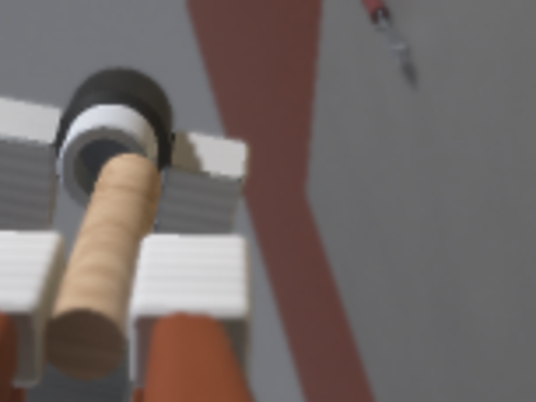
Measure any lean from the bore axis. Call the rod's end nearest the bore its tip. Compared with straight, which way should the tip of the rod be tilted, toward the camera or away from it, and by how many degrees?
Away from the camera, 3.7°
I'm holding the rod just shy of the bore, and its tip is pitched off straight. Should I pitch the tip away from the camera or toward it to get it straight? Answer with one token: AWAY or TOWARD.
AWAY
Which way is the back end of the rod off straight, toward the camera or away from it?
Away from the camera, by 3.7°.
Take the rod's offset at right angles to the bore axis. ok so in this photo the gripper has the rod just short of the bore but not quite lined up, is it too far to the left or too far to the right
too far to the right
